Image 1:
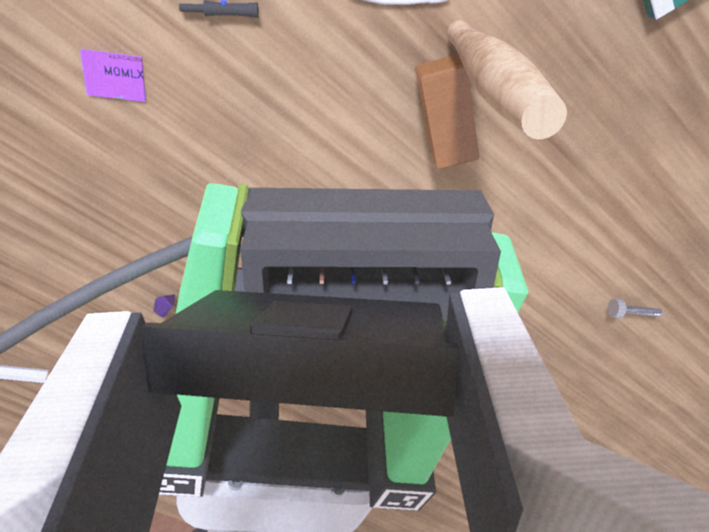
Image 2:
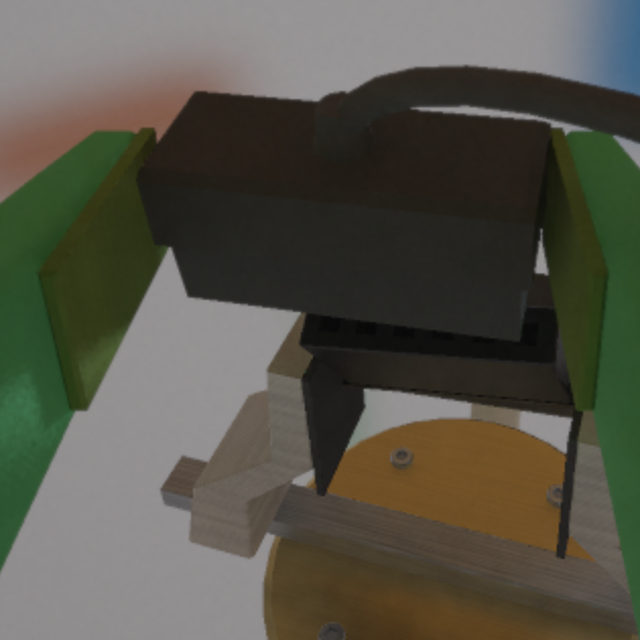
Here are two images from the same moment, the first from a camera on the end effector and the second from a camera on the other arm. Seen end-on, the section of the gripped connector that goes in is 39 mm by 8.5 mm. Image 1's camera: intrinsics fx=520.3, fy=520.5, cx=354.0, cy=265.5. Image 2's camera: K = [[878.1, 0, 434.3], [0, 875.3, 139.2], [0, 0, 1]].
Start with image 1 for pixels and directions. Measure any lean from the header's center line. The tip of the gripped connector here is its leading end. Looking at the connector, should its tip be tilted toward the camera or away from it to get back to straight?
toward
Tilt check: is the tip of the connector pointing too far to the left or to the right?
right
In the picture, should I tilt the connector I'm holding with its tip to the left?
Yes
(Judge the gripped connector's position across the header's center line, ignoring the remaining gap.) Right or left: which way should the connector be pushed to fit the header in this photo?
It should be pushed to the right.
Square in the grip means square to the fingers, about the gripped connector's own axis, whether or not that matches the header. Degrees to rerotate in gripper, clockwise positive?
-6°
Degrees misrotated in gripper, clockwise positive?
+6°
